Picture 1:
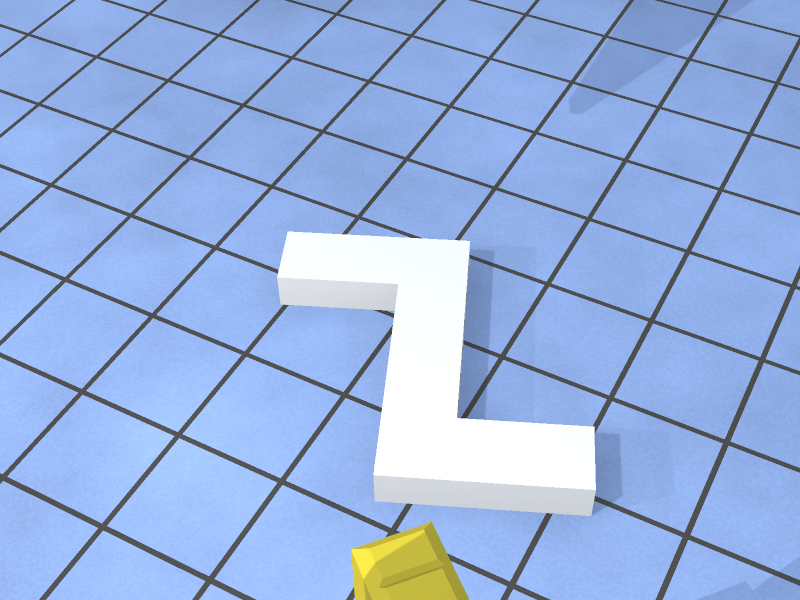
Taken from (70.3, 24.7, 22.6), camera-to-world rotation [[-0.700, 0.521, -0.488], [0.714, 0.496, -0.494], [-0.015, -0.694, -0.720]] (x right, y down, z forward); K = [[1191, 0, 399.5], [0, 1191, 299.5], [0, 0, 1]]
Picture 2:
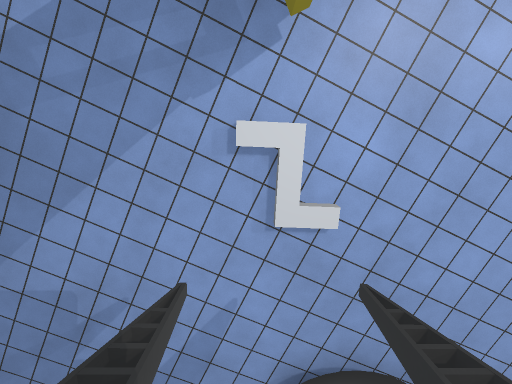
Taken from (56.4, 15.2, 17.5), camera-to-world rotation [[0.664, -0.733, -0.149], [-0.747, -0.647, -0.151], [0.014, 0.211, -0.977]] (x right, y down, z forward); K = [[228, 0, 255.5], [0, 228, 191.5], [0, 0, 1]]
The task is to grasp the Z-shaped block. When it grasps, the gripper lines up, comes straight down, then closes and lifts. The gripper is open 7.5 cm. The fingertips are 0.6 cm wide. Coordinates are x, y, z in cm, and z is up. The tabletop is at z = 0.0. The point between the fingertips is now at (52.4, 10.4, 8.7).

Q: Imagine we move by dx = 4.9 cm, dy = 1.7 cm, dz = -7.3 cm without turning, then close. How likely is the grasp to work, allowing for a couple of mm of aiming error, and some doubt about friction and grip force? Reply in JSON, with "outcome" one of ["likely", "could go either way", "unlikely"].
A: {"outcome": "unlikely"}

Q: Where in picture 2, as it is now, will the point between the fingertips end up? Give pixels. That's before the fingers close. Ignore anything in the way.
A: (293, 163)

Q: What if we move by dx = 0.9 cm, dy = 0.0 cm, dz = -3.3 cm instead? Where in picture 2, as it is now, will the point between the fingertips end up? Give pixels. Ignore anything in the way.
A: (278, 242)

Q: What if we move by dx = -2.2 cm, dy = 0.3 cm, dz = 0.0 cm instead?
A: (235, 318)

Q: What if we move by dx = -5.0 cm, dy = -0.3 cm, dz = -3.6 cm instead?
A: (217, 308)

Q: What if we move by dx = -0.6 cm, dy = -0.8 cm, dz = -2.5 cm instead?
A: (273, 276)

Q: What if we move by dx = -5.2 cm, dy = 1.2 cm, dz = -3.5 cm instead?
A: (195, 298)

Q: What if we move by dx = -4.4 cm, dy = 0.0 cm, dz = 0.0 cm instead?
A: (209, 353)
